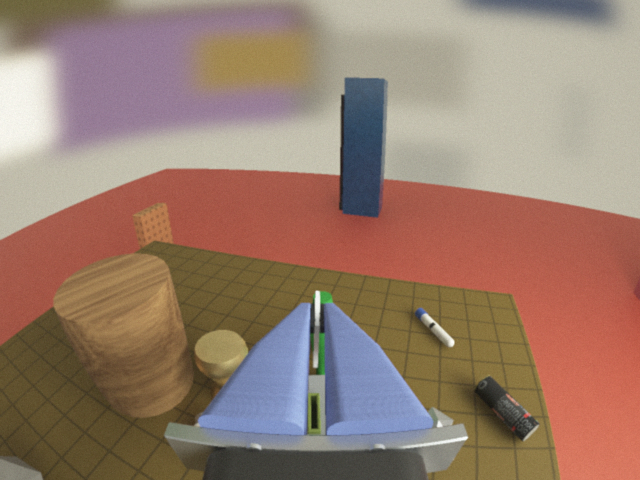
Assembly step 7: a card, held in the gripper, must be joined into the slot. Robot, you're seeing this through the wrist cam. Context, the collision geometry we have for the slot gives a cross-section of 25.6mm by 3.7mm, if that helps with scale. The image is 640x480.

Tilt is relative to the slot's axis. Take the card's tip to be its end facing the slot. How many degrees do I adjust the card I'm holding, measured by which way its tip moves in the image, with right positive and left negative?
2°
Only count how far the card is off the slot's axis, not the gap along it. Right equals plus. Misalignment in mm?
2 mm
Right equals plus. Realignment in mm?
-2 mm
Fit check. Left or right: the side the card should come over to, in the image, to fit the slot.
Left
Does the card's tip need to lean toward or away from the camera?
It needs to lean toward the camera.
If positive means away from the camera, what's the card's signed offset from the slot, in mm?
+9 mm
